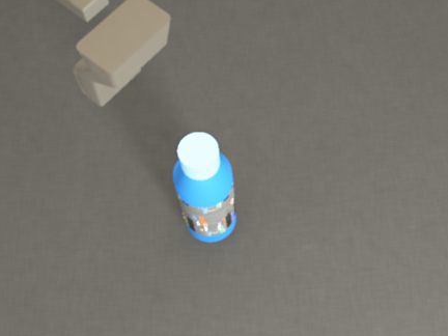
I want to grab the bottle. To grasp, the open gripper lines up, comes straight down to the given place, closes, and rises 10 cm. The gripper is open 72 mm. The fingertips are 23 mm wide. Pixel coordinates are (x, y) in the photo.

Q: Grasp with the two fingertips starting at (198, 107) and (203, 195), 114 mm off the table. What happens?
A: It's held firmly, and lifts cleanly.
